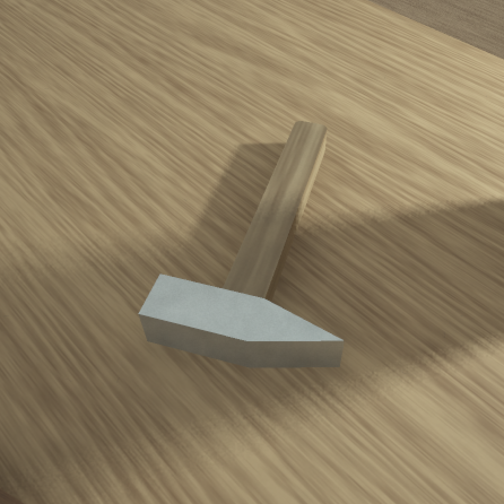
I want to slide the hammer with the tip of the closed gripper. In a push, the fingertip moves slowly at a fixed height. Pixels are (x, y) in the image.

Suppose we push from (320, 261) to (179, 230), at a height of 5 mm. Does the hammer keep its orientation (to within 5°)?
No
